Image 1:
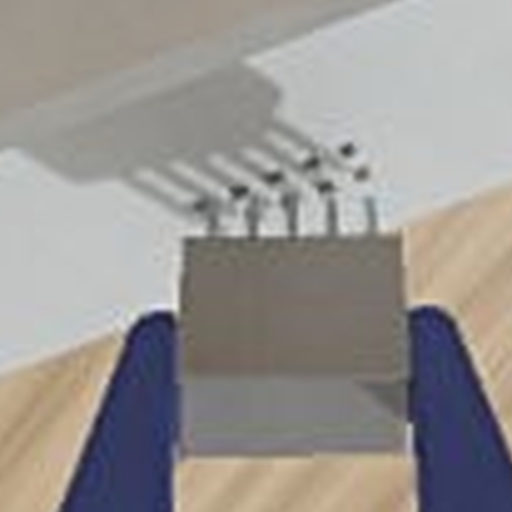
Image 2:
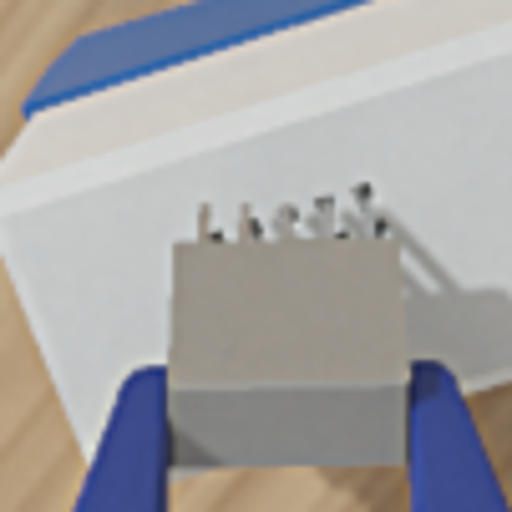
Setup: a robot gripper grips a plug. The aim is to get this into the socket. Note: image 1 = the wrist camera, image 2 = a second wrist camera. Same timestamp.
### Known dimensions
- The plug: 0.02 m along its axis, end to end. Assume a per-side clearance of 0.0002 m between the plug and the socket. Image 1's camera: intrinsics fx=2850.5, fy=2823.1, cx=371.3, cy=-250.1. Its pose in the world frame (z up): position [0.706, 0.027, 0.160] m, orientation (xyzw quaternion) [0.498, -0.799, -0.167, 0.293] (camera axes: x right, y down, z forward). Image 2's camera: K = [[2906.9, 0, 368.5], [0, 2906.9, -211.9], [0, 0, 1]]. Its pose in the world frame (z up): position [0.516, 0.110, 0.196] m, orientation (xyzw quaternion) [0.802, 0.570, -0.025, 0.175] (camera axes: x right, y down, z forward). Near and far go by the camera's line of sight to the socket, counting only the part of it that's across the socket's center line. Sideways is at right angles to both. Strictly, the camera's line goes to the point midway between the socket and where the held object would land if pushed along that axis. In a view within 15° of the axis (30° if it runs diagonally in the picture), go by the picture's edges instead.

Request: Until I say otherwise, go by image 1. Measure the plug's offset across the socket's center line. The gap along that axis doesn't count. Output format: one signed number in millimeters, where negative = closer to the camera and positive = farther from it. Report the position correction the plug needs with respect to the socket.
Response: -1.4

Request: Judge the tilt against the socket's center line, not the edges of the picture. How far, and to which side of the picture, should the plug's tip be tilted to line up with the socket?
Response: 6° to the left

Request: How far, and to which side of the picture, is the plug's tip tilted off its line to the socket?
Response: 6° to the right

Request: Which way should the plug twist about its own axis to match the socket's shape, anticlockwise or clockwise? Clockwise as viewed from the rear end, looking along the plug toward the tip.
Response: anticlockwise

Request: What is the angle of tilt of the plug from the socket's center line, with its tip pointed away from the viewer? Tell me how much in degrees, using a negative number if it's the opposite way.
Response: 14

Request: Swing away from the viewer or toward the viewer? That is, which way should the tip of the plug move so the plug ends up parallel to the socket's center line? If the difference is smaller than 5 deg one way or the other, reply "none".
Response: toward
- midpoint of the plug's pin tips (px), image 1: (291, 218)
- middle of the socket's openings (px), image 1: (281, 191)
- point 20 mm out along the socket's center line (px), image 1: (332, 435)
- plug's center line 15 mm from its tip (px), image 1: (293, 361)
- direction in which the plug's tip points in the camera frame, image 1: [-0.03, -0.43, 0.90]
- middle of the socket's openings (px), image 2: (296, 236)
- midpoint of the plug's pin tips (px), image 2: (286, 224)
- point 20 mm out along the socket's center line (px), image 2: (248, 362)
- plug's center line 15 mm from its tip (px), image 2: (288, 368)
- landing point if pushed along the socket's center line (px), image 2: (289, 216)
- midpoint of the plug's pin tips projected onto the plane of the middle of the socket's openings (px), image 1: (288, 203)

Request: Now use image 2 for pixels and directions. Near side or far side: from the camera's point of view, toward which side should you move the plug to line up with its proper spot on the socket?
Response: Far side
